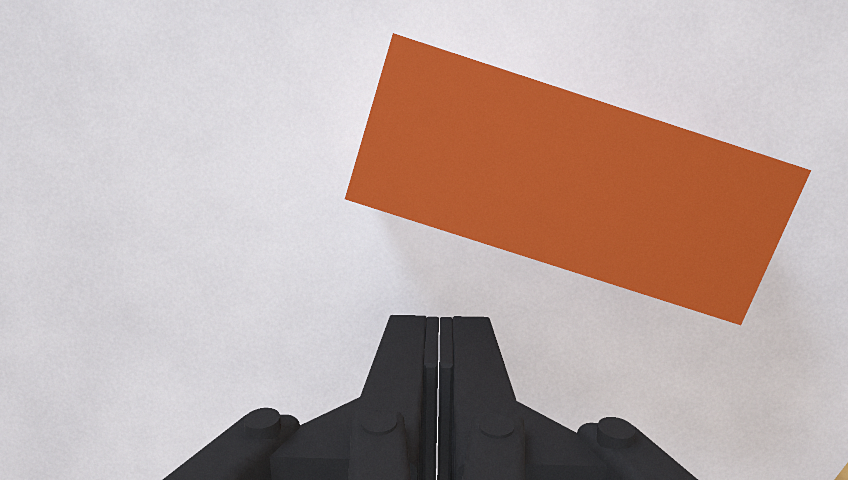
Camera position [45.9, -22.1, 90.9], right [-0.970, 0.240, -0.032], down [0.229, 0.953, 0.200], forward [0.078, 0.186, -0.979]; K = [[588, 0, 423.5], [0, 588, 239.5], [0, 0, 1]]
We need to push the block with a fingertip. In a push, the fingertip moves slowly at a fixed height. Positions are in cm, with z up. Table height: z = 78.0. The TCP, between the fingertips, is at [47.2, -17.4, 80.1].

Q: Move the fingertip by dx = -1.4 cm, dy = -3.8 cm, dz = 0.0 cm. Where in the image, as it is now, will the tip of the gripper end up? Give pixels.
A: [465, 165]

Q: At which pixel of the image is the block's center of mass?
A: [559, 178]

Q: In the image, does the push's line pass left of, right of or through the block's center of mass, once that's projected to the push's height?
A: Left of it

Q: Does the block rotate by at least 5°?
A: Yes

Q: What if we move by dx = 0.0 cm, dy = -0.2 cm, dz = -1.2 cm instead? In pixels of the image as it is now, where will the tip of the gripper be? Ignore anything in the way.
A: [437, 340]

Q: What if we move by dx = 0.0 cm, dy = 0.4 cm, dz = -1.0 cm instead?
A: [443, 368]

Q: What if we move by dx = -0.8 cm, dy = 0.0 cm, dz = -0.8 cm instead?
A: [478, 346]

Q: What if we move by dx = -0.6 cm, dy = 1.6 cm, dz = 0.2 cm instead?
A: [488, 444]

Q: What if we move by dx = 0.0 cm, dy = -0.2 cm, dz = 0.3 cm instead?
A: [436, 370]

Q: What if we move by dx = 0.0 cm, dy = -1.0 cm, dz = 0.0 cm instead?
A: [426, 323]
